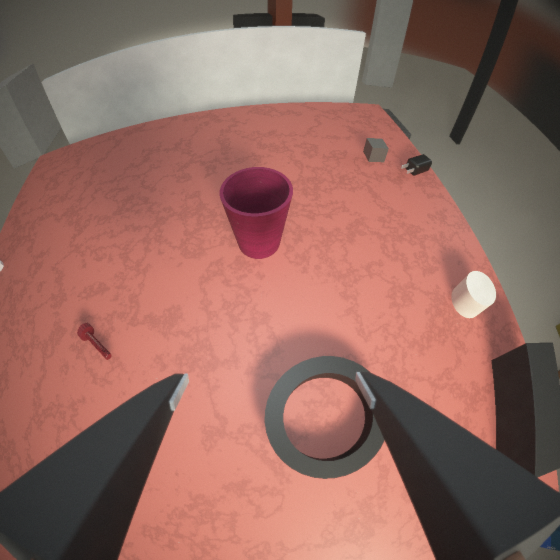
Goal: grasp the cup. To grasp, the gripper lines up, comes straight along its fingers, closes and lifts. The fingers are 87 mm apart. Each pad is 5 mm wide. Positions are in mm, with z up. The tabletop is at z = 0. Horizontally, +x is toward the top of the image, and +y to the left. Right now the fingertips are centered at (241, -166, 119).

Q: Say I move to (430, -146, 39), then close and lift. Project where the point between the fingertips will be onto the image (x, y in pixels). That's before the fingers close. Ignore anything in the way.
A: (256, 210)

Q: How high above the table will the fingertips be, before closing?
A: 39 mm

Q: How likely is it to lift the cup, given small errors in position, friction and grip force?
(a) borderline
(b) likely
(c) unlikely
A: b

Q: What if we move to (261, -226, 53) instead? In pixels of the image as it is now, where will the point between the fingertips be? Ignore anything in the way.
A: (351, 366)

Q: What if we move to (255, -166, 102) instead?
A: (272, 360)
